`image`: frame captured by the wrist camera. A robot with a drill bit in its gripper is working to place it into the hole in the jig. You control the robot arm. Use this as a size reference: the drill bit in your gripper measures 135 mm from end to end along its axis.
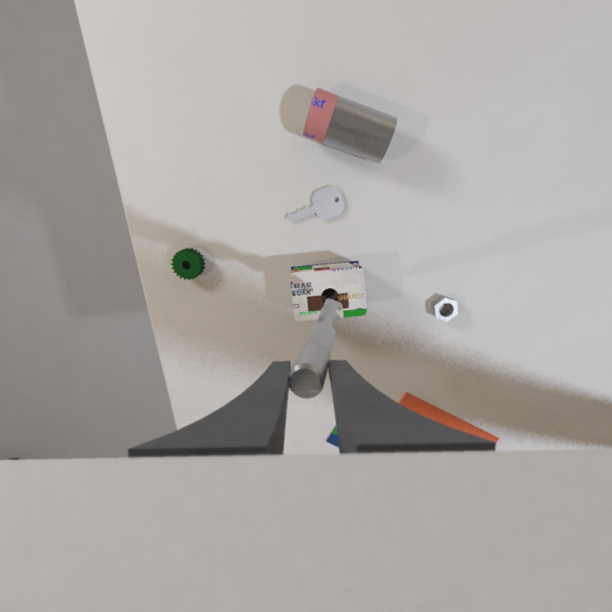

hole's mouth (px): [329, 296]
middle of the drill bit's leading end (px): [333, 304]
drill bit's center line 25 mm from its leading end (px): [330, 312]
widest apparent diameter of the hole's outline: 17 px
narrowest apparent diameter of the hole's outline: 17 px
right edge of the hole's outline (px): [338, 296]
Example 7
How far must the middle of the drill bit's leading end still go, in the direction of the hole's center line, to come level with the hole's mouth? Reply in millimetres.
Can't tell exactly when looking along the axis: about 11 to 40 mm. A look from the side would help.
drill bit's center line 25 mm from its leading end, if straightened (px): [336, 313]
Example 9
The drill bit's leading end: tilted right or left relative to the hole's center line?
right
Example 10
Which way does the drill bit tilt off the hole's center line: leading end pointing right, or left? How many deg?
right, 8°
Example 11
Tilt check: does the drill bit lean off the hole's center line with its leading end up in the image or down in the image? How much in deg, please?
down, 1°
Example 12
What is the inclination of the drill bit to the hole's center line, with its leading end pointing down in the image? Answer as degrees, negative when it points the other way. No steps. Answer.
+1
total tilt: 8°
